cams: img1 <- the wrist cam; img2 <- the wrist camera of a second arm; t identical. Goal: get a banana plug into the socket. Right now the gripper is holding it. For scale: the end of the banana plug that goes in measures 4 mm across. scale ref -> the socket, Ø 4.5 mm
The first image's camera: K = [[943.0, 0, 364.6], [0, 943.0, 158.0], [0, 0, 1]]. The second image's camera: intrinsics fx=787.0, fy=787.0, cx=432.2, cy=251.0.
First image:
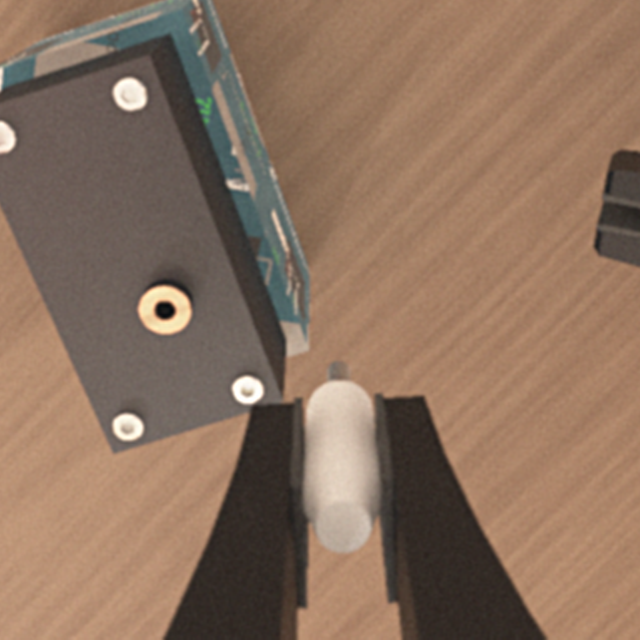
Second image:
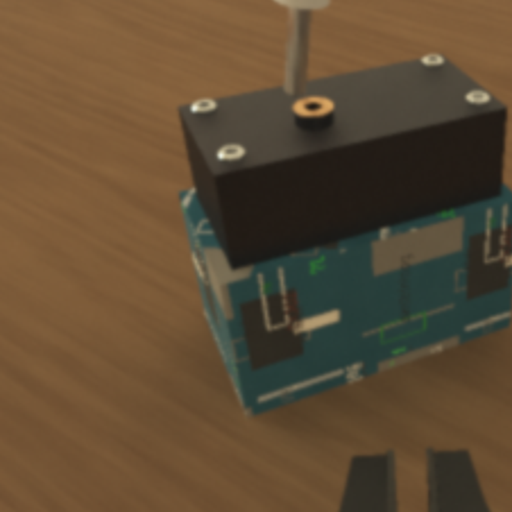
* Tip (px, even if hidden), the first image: [338, 370]
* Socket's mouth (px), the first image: [165, 310]
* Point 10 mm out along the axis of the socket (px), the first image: [156, 334]
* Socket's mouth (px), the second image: [313, 106]
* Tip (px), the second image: [295, 93]
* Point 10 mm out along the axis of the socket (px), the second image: [309, 66]
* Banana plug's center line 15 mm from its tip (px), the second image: [300, 15]
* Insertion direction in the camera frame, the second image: [-0.01, 0.80, 0.60]
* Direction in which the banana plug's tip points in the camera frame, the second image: [-0.16, 0.81, 0.57]
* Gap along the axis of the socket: 19 mm
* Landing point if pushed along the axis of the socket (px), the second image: [304, 178]
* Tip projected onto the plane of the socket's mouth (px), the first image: [336, 321]
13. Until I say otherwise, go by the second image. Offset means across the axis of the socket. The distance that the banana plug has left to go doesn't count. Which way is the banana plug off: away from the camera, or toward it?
toward
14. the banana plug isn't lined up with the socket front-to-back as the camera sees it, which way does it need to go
back, away from the camera
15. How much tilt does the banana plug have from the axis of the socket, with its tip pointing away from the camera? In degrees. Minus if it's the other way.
-1
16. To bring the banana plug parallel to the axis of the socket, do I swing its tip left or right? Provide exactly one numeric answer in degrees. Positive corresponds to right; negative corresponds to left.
9
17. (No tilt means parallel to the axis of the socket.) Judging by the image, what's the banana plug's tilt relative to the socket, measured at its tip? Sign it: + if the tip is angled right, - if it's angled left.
-9°
